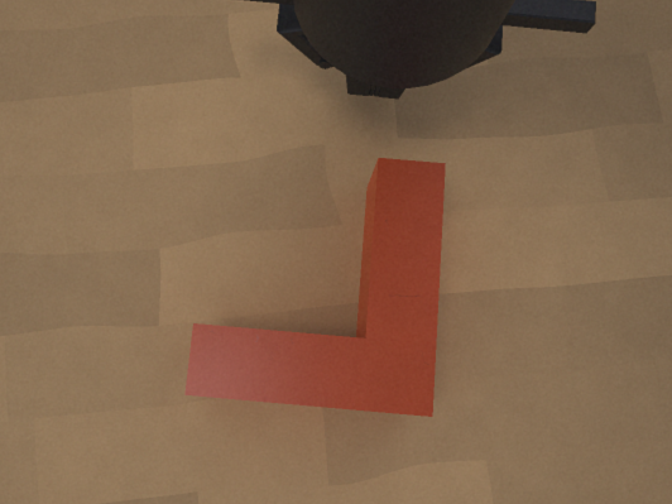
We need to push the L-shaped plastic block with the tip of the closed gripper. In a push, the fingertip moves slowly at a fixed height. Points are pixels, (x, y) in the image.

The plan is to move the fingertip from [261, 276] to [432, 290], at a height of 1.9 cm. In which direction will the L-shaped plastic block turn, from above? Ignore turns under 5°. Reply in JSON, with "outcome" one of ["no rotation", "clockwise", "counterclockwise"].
{"outcome": "clockwise"}
